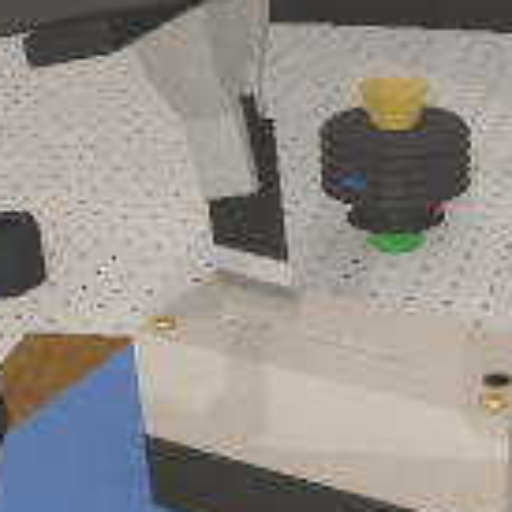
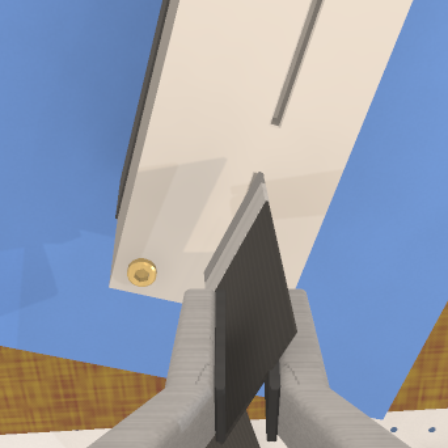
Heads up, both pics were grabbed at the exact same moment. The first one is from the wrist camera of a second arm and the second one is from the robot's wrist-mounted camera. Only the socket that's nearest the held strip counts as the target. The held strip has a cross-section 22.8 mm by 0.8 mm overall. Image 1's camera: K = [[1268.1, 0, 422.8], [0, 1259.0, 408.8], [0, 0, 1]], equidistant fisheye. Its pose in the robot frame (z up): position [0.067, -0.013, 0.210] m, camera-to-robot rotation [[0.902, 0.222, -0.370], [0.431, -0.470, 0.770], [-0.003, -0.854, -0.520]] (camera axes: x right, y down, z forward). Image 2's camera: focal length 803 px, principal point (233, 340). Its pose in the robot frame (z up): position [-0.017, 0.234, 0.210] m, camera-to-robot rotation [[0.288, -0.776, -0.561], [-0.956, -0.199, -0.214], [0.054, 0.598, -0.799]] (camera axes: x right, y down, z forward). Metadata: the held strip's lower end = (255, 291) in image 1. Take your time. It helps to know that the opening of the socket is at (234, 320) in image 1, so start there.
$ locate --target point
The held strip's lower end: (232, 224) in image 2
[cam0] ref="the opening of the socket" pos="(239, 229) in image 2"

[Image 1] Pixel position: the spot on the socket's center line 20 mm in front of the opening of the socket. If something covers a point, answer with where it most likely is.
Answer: (228, 242)
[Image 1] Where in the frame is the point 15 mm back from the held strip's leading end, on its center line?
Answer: (247, 233)
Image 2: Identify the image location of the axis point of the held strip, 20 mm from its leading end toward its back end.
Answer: (241, 289)
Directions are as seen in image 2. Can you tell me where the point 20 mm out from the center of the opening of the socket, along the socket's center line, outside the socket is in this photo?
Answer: (246, 286)
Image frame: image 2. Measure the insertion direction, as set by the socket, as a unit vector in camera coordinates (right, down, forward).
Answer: [-0.05, -0.60, 0.80]
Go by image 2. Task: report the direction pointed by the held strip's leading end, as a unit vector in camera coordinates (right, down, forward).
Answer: [-0.08, -0.63, 0.77]
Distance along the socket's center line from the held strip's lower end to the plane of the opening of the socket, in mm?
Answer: 7.0 mm
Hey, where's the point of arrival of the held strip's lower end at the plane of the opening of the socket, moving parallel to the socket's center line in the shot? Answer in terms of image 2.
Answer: (230, 206)
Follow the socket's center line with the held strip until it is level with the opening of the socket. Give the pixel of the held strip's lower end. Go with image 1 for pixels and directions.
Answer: (257, 318)
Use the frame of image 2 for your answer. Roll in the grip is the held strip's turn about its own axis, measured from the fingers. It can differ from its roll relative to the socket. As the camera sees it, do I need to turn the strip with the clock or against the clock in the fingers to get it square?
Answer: against
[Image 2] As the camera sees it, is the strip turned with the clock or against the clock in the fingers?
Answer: with
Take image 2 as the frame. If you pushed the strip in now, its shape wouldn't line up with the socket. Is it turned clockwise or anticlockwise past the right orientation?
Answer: It's turned clockwise past it.
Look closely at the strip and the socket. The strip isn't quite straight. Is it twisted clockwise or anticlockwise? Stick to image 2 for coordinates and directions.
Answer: clockwise
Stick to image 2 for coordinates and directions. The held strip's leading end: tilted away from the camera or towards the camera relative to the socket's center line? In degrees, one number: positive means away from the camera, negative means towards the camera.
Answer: -3
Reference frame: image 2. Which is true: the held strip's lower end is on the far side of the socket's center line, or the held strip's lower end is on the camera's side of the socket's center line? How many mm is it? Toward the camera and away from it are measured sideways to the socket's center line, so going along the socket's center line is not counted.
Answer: 5.1 mm to the camera's side
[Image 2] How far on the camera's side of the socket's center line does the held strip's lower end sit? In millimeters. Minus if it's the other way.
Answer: 5.1
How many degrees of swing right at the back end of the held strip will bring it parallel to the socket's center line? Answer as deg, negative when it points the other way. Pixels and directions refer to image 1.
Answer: 3
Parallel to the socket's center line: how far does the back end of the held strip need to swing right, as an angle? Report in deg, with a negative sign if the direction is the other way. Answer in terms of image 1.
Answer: 3
